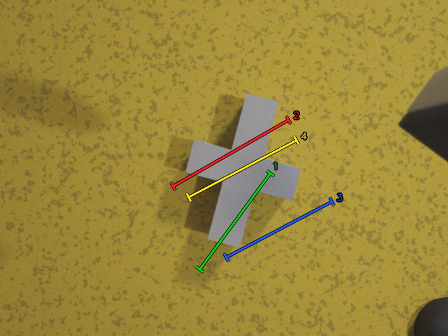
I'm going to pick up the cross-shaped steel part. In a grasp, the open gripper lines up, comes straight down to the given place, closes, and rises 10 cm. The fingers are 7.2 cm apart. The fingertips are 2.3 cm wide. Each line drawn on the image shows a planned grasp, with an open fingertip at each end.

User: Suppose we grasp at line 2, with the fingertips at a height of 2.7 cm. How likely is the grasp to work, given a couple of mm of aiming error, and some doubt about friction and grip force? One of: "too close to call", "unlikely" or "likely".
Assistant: unlikely
